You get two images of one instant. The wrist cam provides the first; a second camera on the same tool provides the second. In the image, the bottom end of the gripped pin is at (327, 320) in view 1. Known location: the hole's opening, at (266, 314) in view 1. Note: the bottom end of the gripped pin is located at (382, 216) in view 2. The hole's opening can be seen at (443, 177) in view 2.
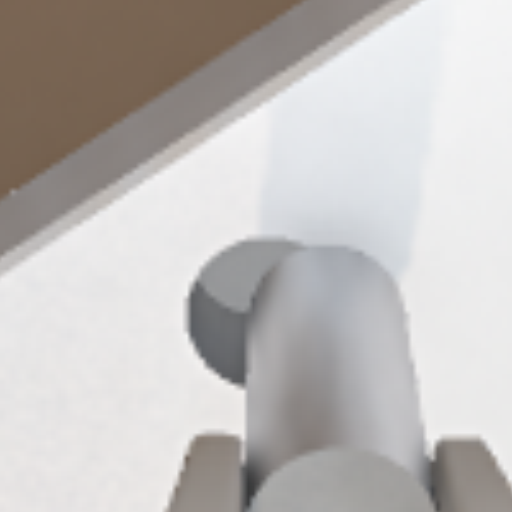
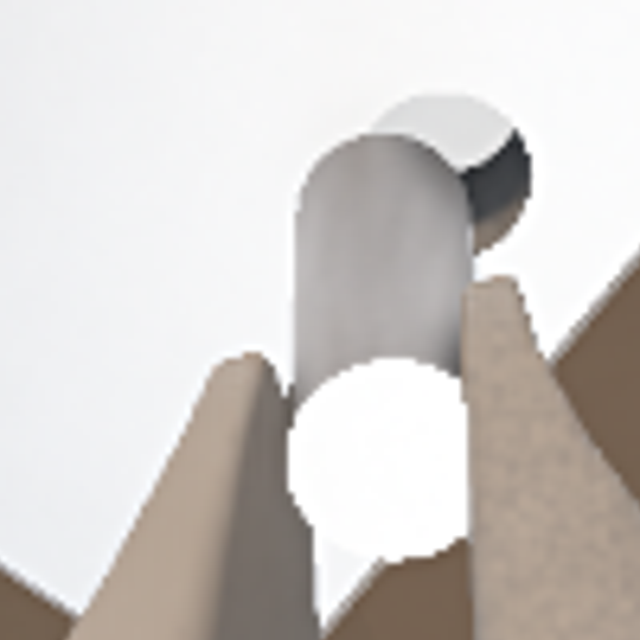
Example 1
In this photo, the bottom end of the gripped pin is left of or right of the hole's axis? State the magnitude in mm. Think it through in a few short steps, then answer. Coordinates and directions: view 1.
Tip at (327, 320), hole at (266, 314)
Gap along the axis ≈ 2.6 mm
Pushed straight in, it lands at (325, 309)
Its miss has a component of 59.3 px right
Scale that way ≈ 14.65 px/mm
Offset = 59.3 / 14.65 = 4.0 mm
Answer: right, 4.0 mm
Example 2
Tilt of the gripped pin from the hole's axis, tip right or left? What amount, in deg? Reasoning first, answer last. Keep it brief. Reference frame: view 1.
Tip at (327, 320)
30 mm back along its center line: (337, 478)
If it were straight, that would be at (349, 475)
The difference has a component of 12.4 px left
At about 17.69 px/mm, that's 12.4 / 17.69 = 0.7 mm
Its rear end leans asin(0.7 / 30) = 1° that way, so its tip points right
Answer: right, 1 degree
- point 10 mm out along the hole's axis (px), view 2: (445, 230)
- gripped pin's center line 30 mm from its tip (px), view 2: (390, 393)
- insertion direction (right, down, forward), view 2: [0.01, -0.38, 0.93]
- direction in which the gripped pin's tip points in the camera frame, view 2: [-0.01, -0.37, 0.93]
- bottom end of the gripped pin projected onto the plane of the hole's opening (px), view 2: (383, 203)
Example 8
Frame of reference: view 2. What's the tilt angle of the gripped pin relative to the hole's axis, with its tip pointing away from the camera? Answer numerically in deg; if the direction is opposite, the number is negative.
+1
